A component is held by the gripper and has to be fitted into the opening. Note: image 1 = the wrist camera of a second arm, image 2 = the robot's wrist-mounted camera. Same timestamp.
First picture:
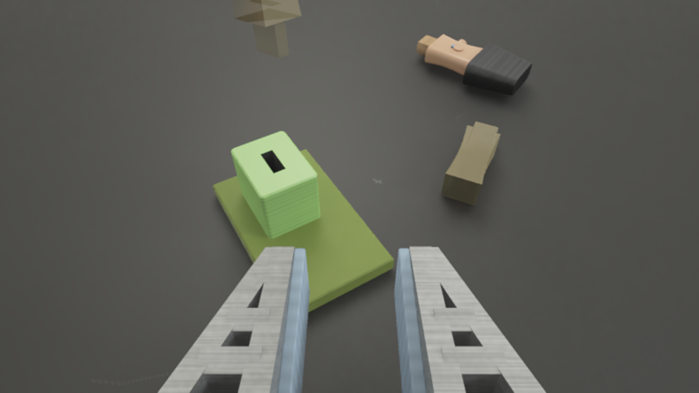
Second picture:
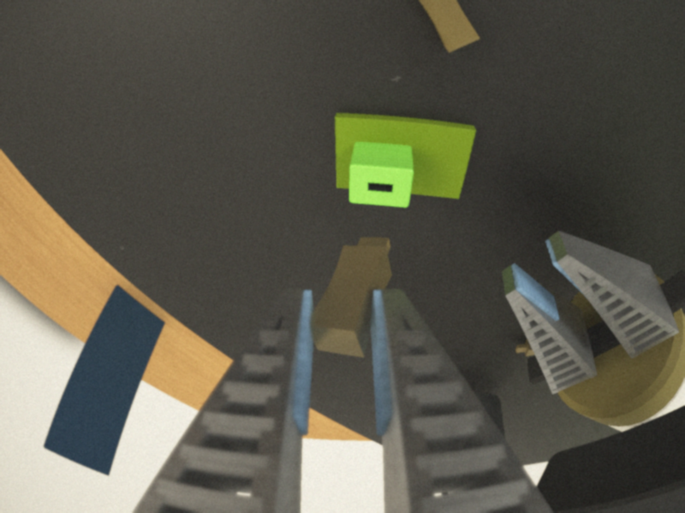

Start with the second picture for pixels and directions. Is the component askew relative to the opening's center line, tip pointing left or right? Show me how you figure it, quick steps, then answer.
Tip at (375, 241)
30 mm back along its center line: (338, 332)
If it were straight, that would be at (366, 341)
The difference has a component of 28.7 px left
At about 4.74 px/mm, that's 28.7 / 4.74 = 6.1 mm
Its tail end leans asin(6.1 / 30) = 12° that way, so its tip points right
So: right
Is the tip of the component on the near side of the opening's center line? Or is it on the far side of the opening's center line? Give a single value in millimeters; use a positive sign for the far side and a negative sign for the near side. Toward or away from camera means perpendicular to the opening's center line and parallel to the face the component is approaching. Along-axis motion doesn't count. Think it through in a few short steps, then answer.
The second picture: tip at (375, 241), opening at (380, 187)
The first picture: tip at (273, 53), opening at (272, 161)
Let g be the gap along the axis, d the offset away from the second picture's camera, and s the offset to the right in the second picture
s ≈ -0.1 mm
In the second picture it looks 14.4 mm out along the axis: 0.59 g + 0.81 d = 14.4
In the first picture it looks 23.5 mm out along the axis: 0.74 g - 0.21 d - 0.64 s = 23.5
Solving: g = 30.4 mm, d = -4.4 mm
So: -4.4
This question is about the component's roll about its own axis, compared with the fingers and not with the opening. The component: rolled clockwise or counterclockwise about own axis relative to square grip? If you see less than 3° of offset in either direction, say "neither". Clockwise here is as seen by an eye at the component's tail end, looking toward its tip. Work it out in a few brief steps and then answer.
Across its tip, its midline runs from (362, 240) to (389, 241)
Square in the fingers, that would run from (361, 237) to (390, 244)
So it's rolled about 15° counterclockwise
So: counterclockwise
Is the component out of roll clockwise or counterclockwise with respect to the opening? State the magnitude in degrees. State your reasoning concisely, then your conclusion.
Across its tip, its midline runs from (362, 240) to (389, 241)
Matched to the opening, that would run from (361, 237) to (390, 244)
So it's rolled about 15° counterclockwise
So: 15° counterclockwise
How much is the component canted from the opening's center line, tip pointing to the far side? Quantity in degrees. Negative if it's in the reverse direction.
3
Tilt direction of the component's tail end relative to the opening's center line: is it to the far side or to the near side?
near side
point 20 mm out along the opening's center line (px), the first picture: (262, 99)
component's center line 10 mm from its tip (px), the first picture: (265, 5)
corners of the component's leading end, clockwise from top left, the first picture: (257, 51), (267, 48), (289, 54), (279, 58)
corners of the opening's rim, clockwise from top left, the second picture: (367, 182), (393, 184), (392, 192), (367, 190)
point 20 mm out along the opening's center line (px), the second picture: (377, 226)
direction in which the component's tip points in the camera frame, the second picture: [0.32, -0.67, 0.67]
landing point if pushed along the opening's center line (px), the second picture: (380, 177)
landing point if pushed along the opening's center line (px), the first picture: (287, 155)
